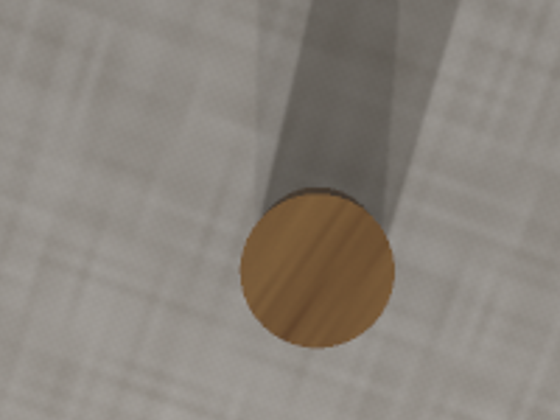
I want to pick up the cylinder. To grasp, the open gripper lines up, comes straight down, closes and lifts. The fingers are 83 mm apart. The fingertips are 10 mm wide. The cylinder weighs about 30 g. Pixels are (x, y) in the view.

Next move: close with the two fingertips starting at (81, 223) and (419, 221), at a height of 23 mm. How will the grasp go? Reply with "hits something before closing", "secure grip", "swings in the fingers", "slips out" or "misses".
secure grip
